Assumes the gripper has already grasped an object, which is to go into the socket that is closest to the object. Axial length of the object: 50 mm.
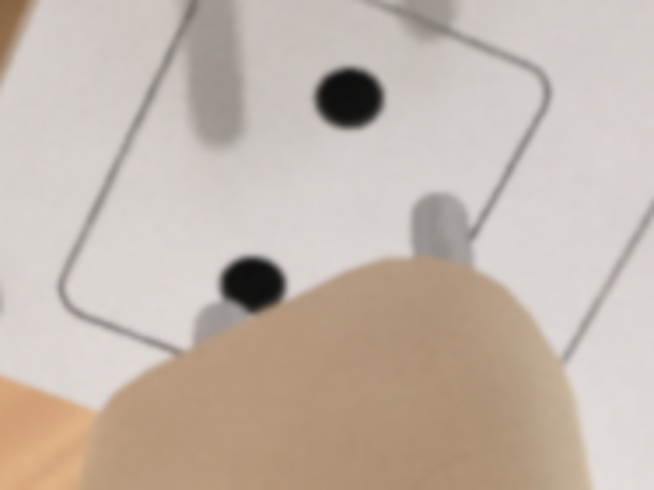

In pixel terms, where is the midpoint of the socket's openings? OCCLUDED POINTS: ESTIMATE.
[300, 193]
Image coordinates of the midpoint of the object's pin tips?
[329, 267]
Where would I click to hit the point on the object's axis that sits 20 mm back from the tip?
[328, 461]
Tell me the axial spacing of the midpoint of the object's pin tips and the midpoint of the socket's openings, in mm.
8.1 mm
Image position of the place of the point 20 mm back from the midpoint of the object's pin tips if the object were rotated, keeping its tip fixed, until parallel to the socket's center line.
[328, 461]
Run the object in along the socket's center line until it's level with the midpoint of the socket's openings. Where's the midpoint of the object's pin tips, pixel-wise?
[330, 204]
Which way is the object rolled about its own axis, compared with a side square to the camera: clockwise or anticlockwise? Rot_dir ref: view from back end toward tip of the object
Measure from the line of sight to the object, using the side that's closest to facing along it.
anticlockwise
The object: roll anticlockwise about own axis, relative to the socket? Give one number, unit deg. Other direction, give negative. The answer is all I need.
-35
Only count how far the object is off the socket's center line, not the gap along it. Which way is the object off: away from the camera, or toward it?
away
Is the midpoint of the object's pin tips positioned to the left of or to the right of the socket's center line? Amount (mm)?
right, 2.5 mm
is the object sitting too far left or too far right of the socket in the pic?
too far right
